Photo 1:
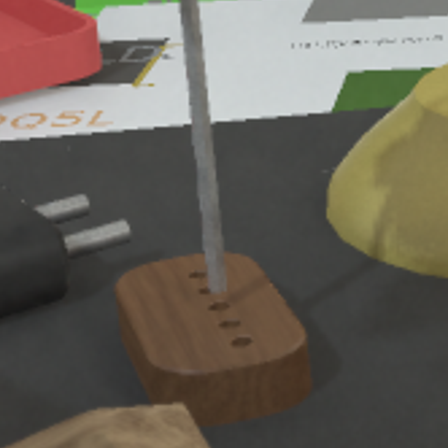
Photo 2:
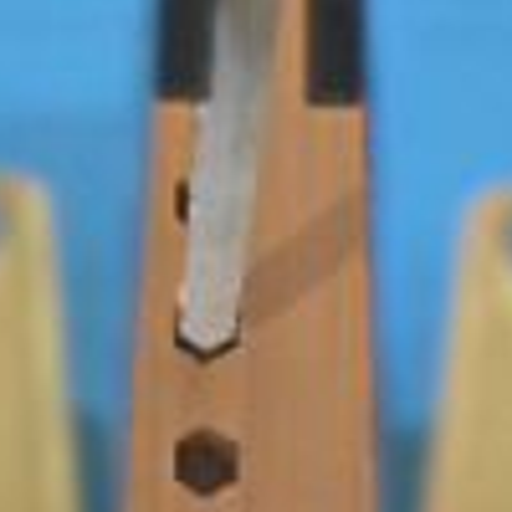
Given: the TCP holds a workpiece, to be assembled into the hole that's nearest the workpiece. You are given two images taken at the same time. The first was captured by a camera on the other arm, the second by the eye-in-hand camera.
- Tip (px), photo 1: x=217, y=289
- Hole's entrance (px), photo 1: x=219, y=306
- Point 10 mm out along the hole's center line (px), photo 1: x=212, y=250
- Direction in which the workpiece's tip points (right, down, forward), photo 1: [0.10, 0.98, 0.18]
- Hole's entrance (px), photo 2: x=206, y=327
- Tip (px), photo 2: x=206, y=321
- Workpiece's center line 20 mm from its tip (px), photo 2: x=220, y=203
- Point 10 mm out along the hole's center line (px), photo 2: x=210, y=268
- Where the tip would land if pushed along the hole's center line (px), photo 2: x=205, y=338
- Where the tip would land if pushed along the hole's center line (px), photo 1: x=219, y=307
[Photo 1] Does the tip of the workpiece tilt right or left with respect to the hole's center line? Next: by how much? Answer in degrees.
1° left
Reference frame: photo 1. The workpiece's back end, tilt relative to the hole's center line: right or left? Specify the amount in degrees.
1° right
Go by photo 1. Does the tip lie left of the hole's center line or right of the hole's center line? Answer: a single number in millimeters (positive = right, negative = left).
0.1
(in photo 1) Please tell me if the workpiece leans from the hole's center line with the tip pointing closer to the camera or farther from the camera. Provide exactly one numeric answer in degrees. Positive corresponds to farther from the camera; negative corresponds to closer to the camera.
1
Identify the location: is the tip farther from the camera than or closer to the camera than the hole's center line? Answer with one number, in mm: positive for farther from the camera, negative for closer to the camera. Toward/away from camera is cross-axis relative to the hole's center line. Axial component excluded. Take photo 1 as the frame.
-0.7
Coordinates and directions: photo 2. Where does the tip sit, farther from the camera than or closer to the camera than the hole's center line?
Closer
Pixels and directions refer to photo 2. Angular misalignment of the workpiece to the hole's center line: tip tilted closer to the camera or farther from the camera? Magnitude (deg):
1° farther
